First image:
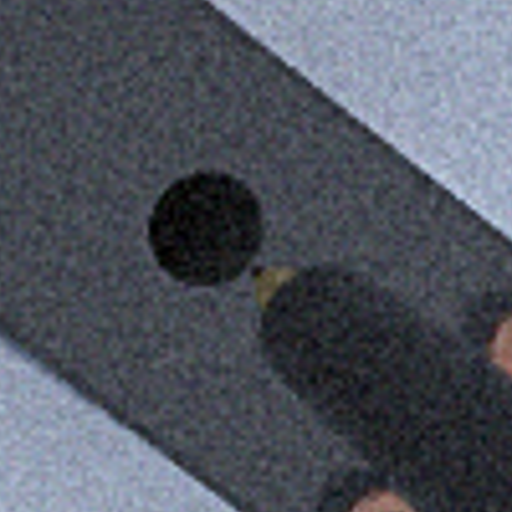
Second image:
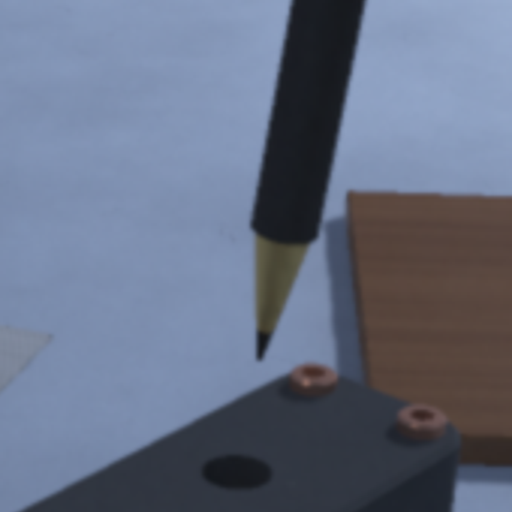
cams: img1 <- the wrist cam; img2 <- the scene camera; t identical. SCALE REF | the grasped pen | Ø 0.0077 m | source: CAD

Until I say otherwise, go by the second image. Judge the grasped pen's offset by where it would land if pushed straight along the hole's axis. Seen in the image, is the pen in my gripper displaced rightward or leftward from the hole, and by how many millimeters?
Rightward, 2 mm
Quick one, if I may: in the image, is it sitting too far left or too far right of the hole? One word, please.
right
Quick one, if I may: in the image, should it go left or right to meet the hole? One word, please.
left
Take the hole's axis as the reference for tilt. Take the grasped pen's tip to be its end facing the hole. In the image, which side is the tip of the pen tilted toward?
Left
